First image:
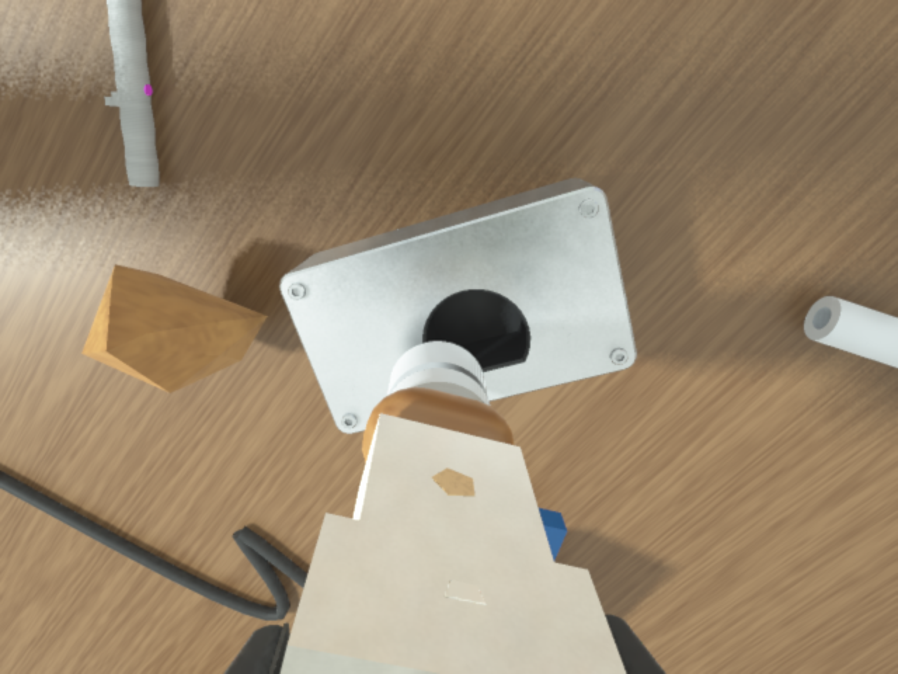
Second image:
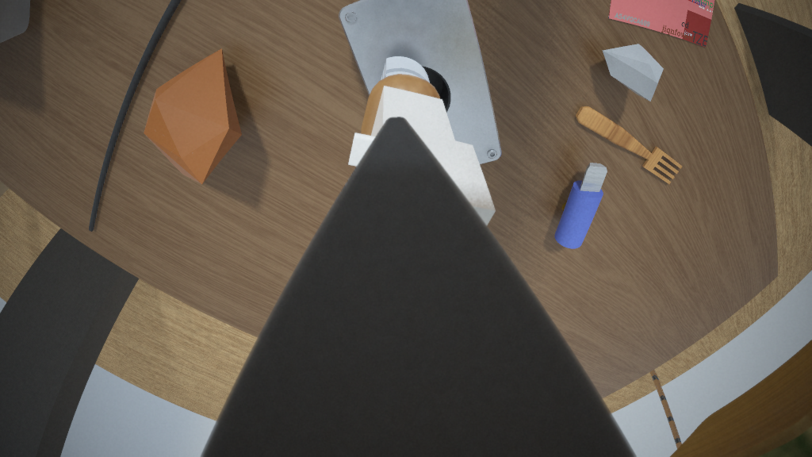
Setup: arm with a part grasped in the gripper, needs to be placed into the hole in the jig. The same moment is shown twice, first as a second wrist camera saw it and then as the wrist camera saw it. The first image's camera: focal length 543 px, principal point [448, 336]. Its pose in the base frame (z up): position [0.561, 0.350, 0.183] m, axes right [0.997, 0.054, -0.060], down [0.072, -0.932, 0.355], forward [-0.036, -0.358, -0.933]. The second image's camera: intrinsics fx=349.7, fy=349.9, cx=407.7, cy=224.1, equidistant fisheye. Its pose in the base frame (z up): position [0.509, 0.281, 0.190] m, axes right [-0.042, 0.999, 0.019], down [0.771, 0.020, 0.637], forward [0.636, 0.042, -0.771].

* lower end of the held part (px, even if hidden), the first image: [437, 383]
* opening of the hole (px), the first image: [476, 341]
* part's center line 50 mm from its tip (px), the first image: [439, 486]
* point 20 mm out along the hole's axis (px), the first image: [475, 368]
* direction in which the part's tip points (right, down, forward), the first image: [-0.03, -0.33, 0.94]
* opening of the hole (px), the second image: [416, 98]
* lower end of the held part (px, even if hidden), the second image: [397, 84]
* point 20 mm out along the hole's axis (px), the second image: [418, 113]
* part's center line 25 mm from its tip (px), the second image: [399, 109]
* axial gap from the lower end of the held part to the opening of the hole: 12.3 mm
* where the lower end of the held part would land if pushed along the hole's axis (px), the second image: [397, 77]
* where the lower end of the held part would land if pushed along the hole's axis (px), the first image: [440, 366]
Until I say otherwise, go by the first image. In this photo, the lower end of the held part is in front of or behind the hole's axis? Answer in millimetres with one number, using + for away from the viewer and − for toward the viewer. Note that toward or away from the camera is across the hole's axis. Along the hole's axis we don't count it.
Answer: 9.7
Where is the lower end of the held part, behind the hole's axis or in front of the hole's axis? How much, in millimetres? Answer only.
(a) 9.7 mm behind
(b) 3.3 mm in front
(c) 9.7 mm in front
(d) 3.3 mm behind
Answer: a
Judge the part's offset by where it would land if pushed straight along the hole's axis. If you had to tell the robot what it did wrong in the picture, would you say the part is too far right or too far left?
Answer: I'd say it's too far left.
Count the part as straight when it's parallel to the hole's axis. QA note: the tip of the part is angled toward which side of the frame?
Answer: Left
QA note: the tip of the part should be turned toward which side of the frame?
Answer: Right
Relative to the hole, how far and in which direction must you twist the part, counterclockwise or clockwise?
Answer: Twist it 33° counterclockwise.
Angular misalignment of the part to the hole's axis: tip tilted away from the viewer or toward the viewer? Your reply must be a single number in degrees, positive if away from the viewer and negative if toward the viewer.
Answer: 2
